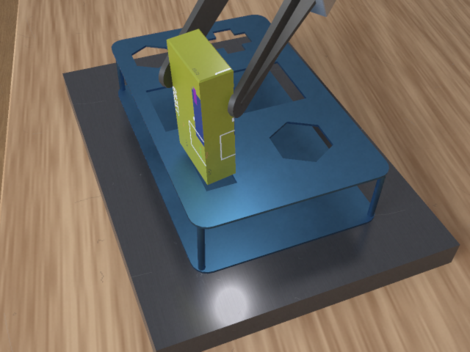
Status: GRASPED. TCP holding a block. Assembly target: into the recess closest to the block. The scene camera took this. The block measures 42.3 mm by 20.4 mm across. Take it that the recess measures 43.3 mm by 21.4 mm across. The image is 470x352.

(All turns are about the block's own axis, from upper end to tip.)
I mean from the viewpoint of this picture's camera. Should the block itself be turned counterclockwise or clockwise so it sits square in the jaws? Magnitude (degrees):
counterclockwise, 28.7°

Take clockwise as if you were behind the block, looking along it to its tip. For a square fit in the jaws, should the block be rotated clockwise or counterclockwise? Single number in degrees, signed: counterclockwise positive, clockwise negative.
28.7
